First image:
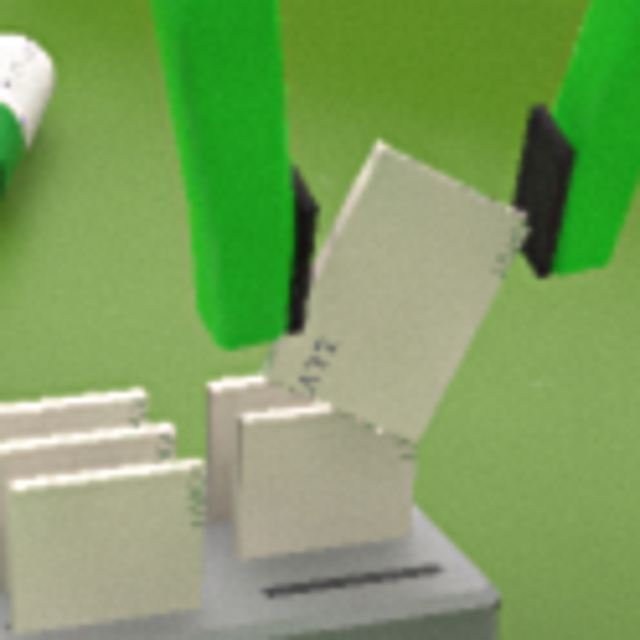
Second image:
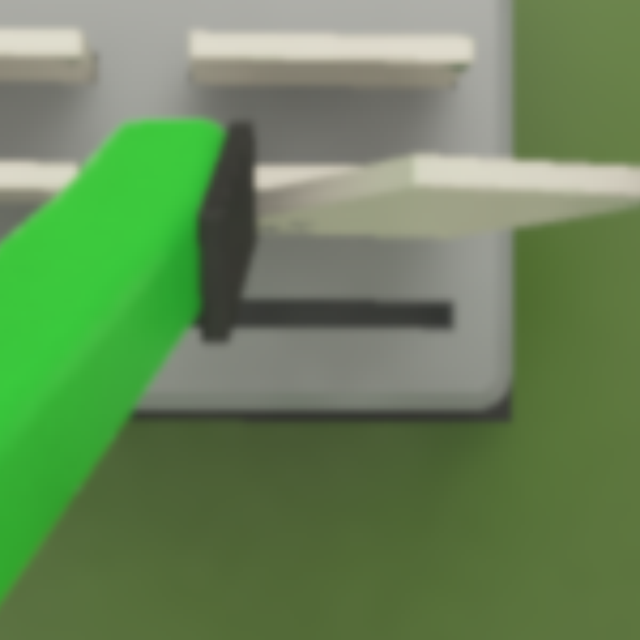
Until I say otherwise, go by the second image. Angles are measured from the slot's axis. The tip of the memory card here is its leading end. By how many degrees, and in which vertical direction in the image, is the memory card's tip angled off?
4° down
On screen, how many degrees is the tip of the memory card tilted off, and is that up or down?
4°, down
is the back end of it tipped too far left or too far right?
right
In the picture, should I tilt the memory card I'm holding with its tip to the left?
No
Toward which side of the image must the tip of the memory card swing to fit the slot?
Right
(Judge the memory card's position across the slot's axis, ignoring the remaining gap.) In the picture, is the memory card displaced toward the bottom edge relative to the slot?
No
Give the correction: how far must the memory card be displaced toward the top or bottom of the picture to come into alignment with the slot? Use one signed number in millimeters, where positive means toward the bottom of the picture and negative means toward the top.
+7.5 mm
